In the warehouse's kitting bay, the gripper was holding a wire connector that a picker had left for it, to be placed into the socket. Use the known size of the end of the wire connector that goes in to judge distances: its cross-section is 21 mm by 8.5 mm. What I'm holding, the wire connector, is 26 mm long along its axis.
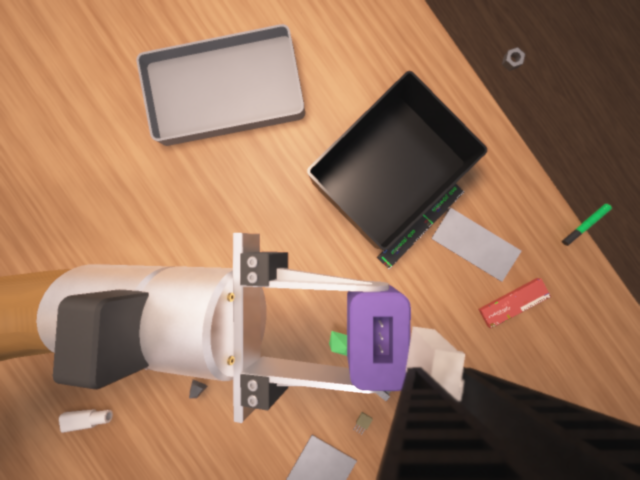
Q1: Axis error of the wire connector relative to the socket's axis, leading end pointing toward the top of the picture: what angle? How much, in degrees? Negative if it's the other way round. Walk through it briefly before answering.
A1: Leading end at (419, 354)
20 mm back along its center line: (437, 379)
If it were straight, that would be at (437, 377)
The difference has a component of 1.3 px toward the bottom of the picture
At about 3.13 px/mm, that's 1.3 / 3.13 = 0.4 mm
Its tail end leans asin(0.4 / 20) = 1° that way, so its leading end points toward the top of the picture
Answer: 1

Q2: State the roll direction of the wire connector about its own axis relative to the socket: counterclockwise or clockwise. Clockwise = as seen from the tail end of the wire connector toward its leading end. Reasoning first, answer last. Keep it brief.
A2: Across its leading end, its midline runs from (408, 353) to (430, 356)
Matched to the socket, that would run from (408, 354) to (430, 354)
So it's rolled about 8° clockwise
Answer: clockwise

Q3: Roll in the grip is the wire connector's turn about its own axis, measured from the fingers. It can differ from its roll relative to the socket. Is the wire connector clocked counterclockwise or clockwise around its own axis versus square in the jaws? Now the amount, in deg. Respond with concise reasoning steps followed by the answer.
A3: Across its leading end, its midline runs from (408, 353) to (430, 356)
Square in the fingers, that would run from (408, 354) to (430, 354)
So it's rolled about 8° clockwise
Answer: clockwise, 8°

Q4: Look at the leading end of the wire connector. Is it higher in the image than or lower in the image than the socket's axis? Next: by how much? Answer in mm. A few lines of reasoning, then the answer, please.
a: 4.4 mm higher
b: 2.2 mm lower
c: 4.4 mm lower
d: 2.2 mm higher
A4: Leading end at (419, 354), socket at (382, 339)
Gap along the axis ≈ 24.4 mm
Pushed straight in, it lands at (404, 335)
Its miss has a component of 4.7 px toward the top of the picture
Scale that way ≈ 2.16 px/mm
Offset = 4.7 / 2.16 = 2.2 mm
Answer: d
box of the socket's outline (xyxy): [372, 316, 393, 363]
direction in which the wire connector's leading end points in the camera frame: [0.00, -0.03, 1.00]
